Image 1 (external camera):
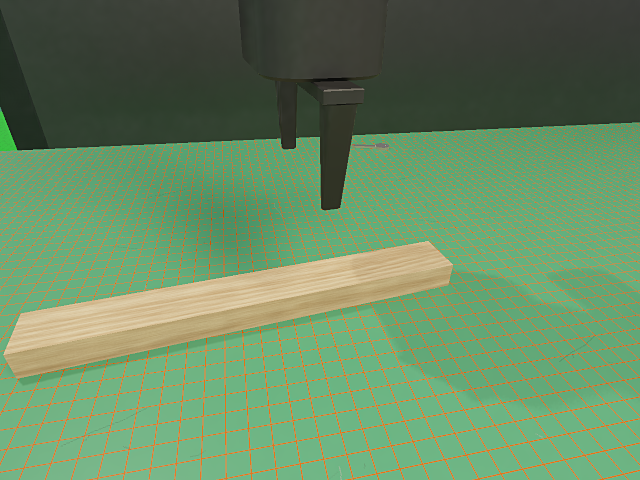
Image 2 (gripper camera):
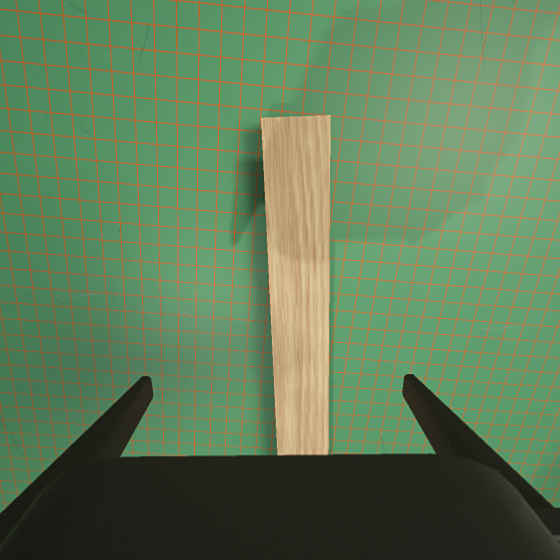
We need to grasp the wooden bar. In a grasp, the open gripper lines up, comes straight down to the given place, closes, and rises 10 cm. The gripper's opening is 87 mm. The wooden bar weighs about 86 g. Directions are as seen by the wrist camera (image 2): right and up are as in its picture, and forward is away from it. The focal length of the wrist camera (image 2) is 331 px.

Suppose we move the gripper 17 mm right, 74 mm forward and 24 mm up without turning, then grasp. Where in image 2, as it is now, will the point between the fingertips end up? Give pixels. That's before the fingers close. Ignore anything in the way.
(307, 301)

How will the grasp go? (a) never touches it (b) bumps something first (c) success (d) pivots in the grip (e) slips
c

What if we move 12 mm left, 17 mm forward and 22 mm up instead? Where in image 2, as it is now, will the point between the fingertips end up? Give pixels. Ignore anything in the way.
(248, 317)

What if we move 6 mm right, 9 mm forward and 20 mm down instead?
(293, 430)

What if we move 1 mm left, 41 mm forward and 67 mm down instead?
(277, 500)

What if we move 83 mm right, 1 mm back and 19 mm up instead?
(520, 330)
